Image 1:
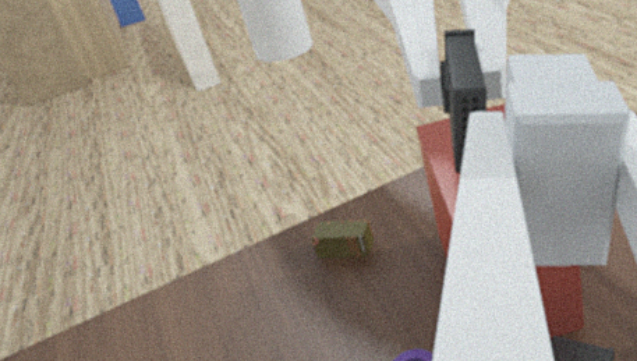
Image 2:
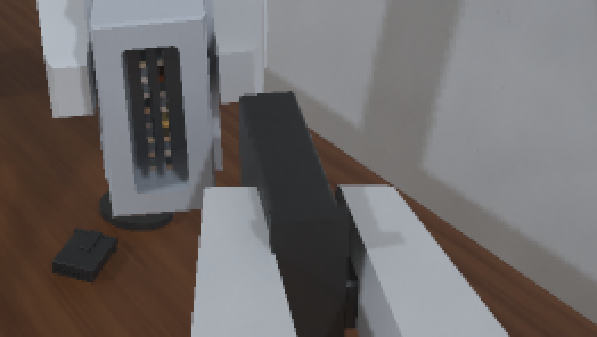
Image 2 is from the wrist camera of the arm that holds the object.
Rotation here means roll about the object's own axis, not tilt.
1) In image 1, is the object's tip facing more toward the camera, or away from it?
Toward
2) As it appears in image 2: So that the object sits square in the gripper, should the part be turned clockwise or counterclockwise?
Clockwise
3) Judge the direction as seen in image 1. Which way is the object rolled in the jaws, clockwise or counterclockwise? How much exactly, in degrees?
4° clockwise
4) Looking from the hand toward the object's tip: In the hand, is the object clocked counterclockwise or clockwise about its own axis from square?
Counterclockwise
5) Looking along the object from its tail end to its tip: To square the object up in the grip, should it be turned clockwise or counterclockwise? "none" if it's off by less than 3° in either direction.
Clockwise
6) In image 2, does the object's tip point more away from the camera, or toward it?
Away
